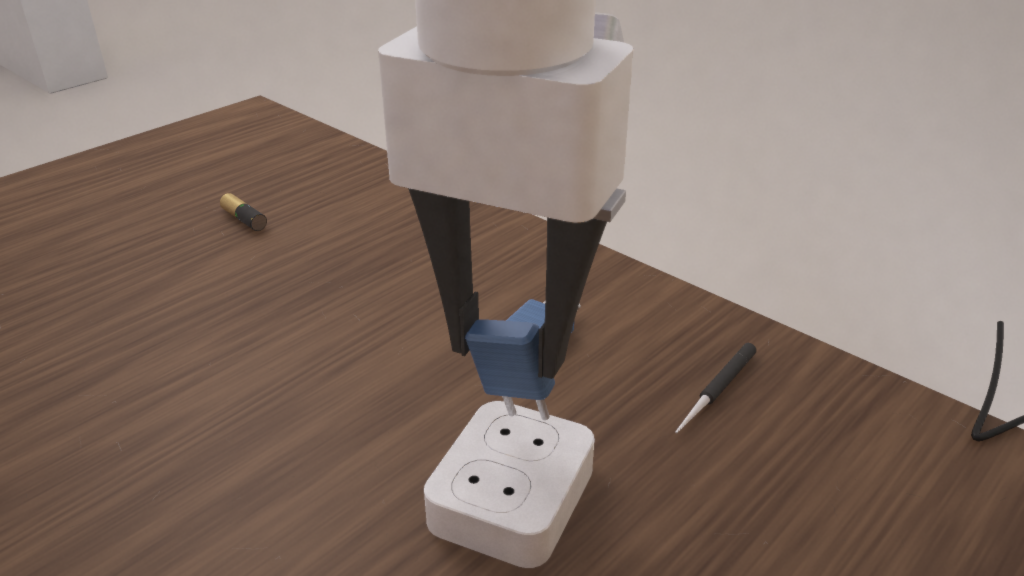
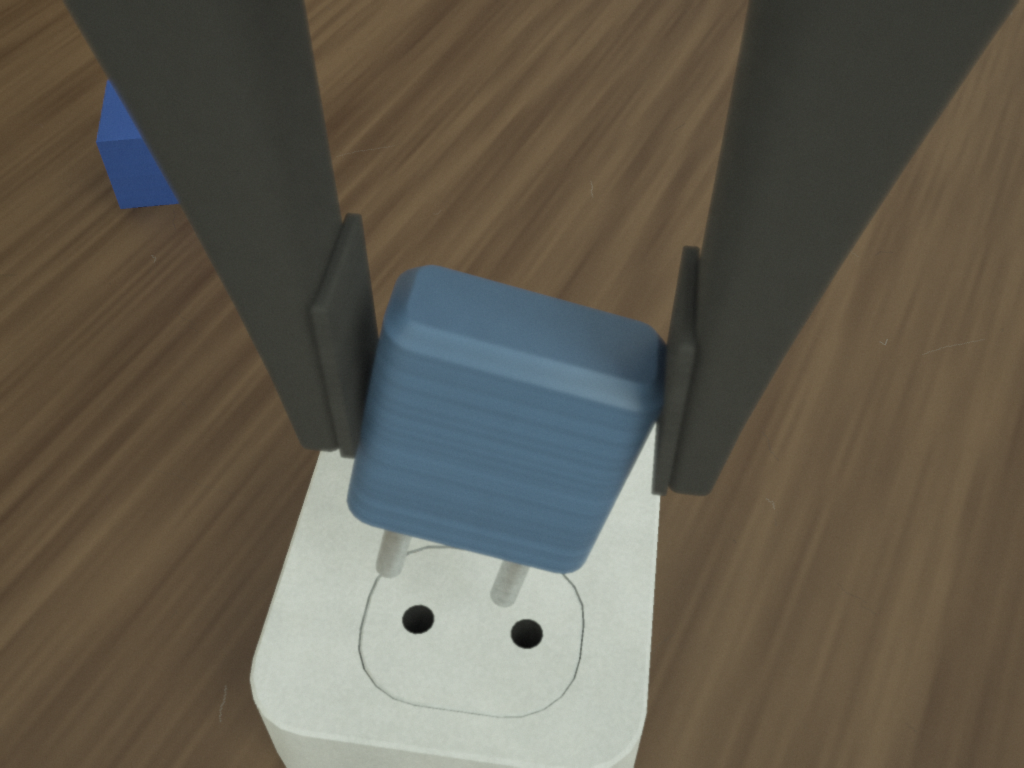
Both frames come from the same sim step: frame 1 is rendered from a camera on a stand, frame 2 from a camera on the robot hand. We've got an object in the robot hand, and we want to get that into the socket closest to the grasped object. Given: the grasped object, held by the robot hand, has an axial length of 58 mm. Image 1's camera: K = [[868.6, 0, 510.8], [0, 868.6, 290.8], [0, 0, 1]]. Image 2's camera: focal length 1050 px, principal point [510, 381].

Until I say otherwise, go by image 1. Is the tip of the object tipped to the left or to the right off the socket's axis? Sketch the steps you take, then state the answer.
Tip at [529, 416]
50 mm back along its center line: [504, 341]
If it were straight, that would be at [529, 338]
The difference has a component of 25.3 px to the left
At about 2.07 px/mm, that's 25.3 / 2.07 = 12.2 mm
Its rear end leans asin(12.2 / 50) = 14° that way, so its tip points to the right
=> Right
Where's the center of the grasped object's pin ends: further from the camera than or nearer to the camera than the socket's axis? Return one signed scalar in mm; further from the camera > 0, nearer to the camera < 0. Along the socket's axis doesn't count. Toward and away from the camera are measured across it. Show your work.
Image 1: tip at [529, 416], socket at [521, 437]
Image 2: tip at [445, 583], socket at [472, 626]
Let g be the gap along the axis, d the offset away from image 1's camera, and s the offset to the right in image 1
s ≈ 3.8 mm
In image 1 it looks 10.7 mm out along the axis: 0.73 g + 0.69 d = 10.7
In image 2 it looks 7.1 mm out along the axis: 0.46 g - 0.87 d - 0.16 s = 7.1
Solving: g = 15.4 mm, d = -0.7 mm
=> -0.7
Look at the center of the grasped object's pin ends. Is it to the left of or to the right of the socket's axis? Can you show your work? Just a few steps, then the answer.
Tip at [529, 416], socket at [521, 437]
Gap along the axis ≈ 15.4 mm
Pushed straight in, it lands at [528, 438]
Its miss has a component of 7.2 px to the right
Scale that way ≈ 1.9 px/mm
Offset = 7.2 / 1.9 = 3.8 mm
=> Right
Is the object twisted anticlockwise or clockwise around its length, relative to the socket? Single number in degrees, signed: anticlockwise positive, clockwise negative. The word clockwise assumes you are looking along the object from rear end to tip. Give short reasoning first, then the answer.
Across its tip, its midline runs from [509, 413] to [549, 418]
Matched to the socket, that would run from [509, 413] to [549, 418]
So it's rolled about 0°
=> 0
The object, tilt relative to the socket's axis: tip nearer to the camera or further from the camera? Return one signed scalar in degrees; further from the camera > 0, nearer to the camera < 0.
+1
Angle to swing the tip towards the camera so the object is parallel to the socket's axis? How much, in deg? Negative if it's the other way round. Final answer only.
+1
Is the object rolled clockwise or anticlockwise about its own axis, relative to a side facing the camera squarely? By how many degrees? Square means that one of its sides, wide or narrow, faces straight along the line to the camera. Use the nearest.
35° clockwise
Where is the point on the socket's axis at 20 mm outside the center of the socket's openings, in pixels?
[521, 408]
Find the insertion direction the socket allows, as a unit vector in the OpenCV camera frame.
[0.00, 0.83, 0.56]
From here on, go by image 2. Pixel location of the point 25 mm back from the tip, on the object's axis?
[478, 487]
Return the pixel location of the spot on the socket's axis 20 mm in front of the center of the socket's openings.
[468, 567]
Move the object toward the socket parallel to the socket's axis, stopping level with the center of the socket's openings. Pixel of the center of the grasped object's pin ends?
[449, 627]
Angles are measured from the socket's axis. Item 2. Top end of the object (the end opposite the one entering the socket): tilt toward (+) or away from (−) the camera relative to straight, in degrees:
-3°
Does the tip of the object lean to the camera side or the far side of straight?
It leans to the camera side, by 3°.
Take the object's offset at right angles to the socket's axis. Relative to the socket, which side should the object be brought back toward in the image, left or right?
Right
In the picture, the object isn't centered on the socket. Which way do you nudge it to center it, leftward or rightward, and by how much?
Rightward, 3.9 mm
